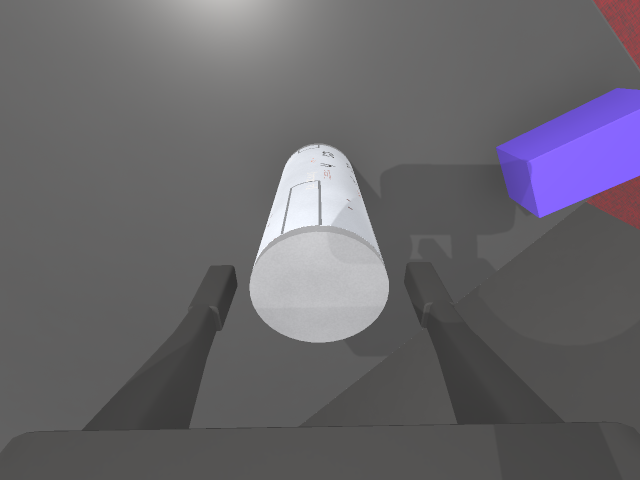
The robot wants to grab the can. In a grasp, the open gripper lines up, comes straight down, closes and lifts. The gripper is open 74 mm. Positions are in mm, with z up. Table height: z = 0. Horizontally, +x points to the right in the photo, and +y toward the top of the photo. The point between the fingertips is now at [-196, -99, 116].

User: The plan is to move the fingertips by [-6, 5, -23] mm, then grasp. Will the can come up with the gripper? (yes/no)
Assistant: yes

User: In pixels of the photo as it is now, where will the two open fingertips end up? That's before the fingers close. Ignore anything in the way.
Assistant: [233, 239] and [383, 237]

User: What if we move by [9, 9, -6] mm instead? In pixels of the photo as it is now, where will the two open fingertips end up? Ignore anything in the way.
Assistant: [258, 250] and [425, 248]

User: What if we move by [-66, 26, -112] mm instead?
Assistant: [172, 153] and [277, 151]

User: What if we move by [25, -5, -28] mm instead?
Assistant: [296, 251] and [437, 249]

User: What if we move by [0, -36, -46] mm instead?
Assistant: [260, 279] and [379, 277]
